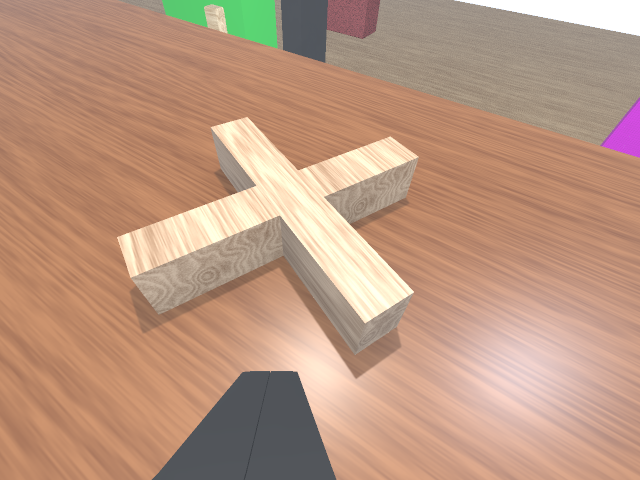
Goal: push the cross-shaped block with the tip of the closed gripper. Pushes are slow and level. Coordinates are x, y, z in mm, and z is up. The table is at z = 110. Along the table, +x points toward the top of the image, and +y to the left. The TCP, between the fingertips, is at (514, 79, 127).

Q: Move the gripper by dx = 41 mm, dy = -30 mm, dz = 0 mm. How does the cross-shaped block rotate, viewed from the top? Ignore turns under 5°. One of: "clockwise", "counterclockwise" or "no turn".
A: counterclockwise

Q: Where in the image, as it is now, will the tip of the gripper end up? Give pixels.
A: (365, 260)

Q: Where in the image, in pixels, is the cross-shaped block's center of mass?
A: (290, 213)

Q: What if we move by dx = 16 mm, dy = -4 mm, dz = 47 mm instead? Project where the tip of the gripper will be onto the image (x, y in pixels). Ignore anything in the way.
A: (276, 215)

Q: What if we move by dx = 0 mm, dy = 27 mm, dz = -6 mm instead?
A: (179, 382)
